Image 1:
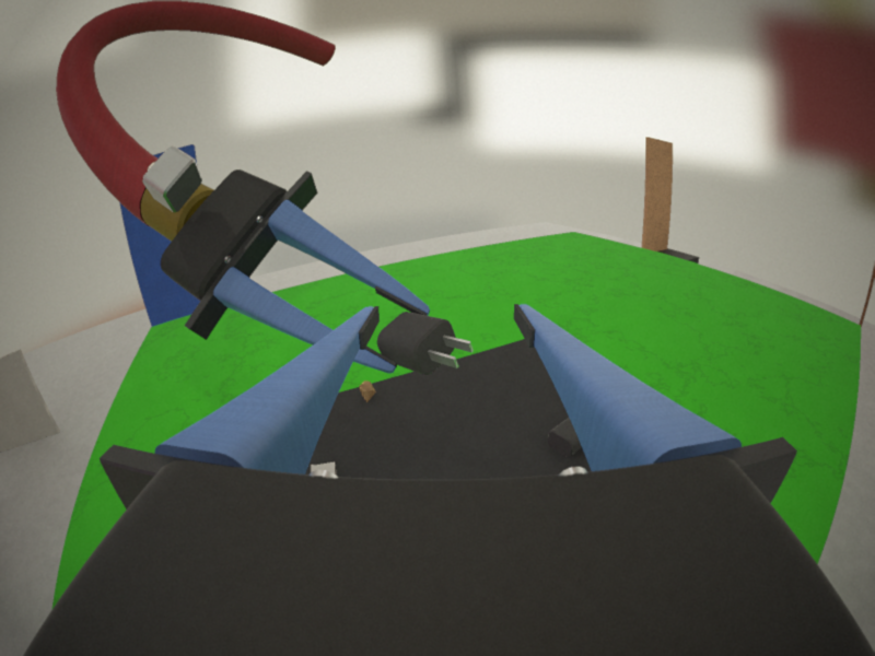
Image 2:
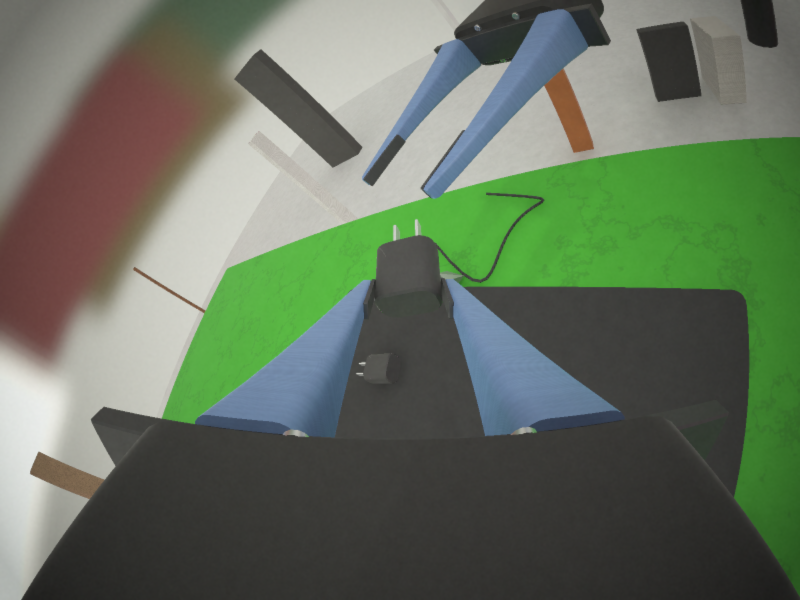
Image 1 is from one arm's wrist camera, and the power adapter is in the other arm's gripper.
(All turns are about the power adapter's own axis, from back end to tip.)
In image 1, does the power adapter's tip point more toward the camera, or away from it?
toward

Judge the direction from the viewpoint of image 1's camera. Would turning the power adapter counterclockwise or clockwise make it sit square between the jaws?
counterclockwise

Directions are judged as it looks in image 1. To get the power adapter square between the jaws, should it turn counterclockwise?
yes
